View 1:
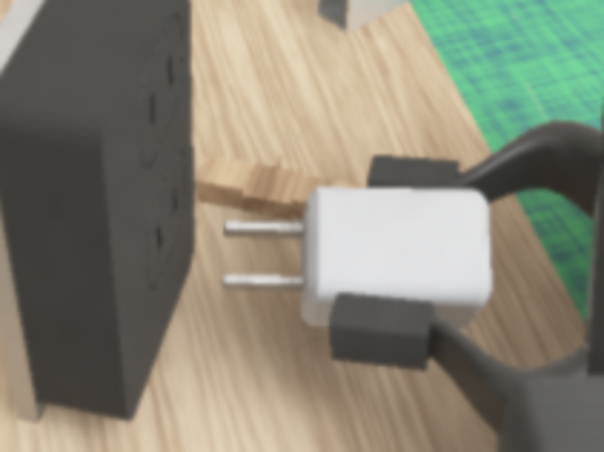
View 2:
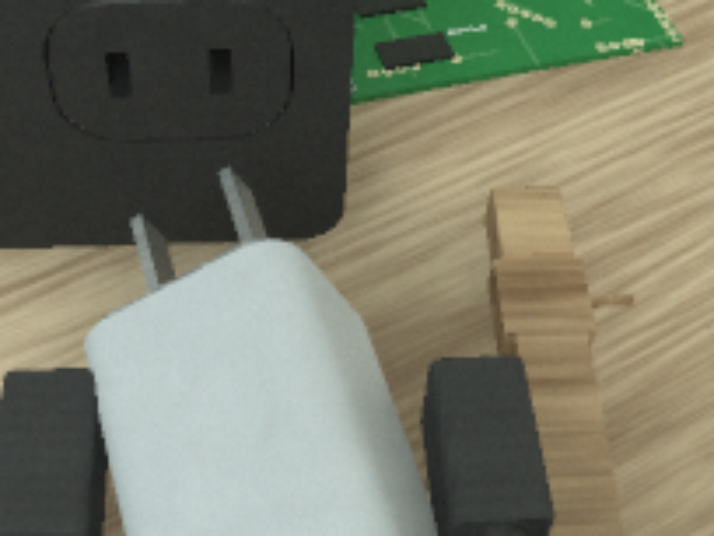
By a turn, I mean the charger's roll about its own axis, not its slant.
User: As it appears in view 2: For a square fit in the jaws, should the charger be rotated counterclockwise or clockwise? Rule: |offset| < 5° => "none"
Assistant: clockwise
